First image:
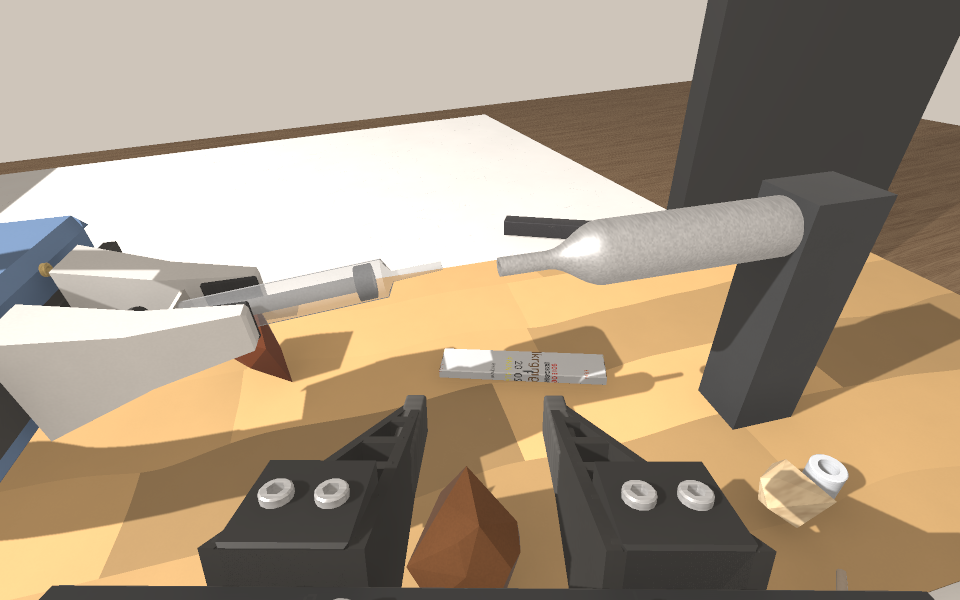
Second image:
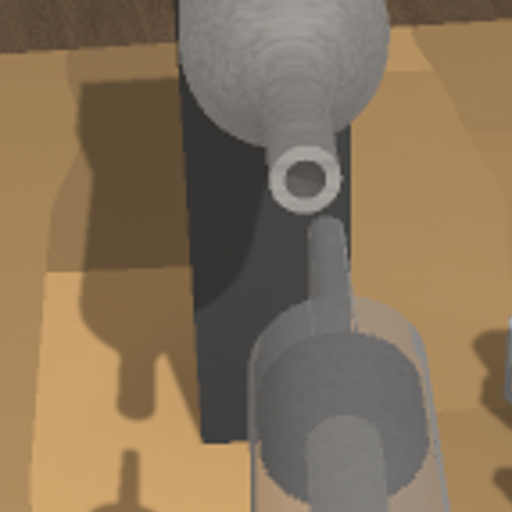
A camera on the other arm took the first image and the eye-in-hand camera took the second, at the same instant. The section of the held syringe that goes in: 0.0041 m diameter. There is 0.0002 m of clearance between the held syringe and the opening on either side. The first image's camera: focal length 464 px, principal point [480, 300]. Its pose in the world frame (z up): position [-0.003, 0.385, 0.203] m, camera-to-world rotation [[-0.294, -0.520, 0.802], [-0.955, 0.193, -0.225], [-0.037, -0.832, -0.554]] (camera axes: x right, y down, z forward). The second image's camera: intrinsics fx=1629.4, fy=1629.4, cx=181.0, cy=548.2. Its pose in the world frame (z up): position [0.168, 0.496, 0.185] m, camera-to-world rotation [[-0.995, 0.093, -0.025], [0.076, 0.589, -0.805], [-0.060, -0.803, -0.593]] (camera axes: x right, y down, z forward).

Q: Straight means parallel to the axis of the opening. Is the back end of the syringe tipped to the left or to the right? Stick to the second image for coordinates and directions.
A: left
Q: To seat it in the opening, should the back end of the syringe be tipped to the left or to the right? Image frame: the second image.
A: right
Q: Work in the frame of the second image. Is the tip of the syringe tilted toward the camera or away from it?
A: toward
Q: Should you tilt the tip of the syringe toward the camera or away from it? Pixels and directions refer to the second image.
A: away
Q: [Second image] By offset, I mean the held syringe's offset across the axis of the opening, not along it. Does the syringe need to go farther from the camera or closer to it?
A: Farther from the camera, by 5 mm.
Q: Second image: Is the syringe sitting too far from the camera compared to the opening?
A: No
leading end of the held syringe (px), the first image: [441, 265]
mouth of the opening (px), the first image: [499, 267]
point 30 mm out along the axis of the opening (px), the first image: [422, 278]
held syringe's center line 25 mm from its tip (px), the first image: [375, 279]
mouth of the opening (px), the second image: [305, 179]
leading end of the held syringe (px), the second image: [326, 231]
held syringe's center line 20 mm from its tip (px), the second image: [336, 357]
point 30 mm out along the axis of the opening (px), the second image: [325, 315]
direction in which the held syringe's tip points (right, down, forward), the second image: [0.02, -0.67, 0.74]
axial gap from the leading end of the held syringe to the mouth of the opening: 22 mm
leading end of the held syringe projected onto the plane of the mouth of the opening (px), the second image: [310, 137]
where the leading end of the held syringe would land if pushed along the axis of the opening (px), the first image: [499, 257]
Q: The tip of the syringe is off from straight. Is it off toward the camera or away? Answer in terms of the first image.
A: toward
